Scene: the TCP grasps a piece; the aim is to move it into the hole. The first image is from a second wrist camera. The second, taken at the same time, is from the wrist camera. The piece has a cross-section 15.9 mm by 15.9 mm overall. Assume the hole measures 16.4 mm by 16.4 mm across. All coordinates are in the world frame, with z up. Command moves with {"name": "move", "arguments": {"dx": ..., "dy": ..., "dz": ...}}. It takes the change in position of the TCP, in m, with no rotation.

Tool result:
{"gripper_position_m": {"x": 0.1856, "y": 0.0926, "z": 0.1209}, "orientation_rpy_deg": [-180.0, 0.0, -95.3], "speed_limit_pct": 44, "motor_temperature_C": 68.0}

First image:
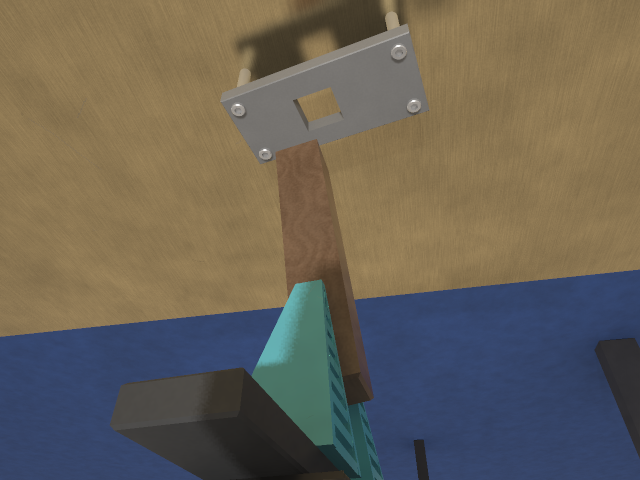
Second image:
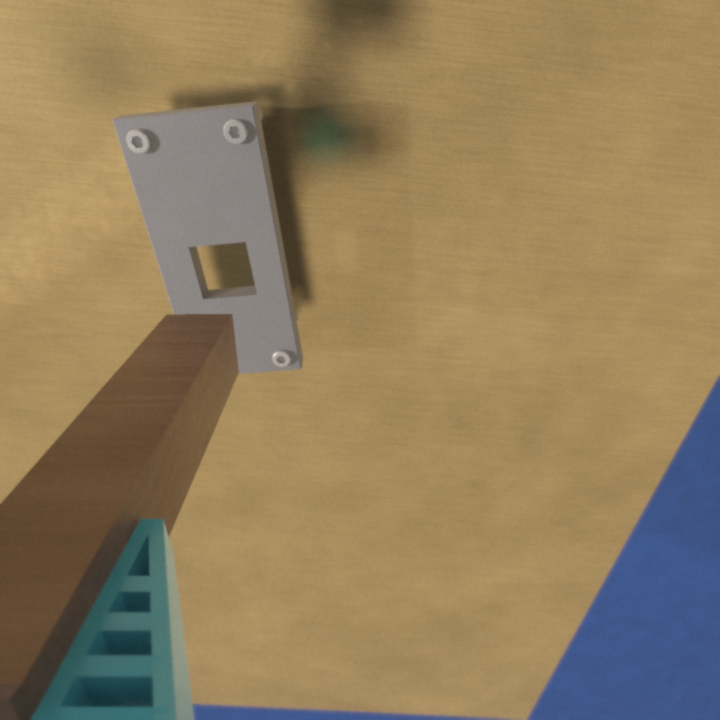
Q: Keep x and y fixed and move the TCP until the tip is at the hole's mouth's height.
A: {"name": "move", "arguments": {"dx": 0.0000, "dy": 0.0000, "dz": -0.0291}}
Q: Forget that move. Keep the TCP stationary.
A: {"name": "move", "arguments": {"dx": 0.0000, "dy": 0.0000, "dz": 0.0000}}
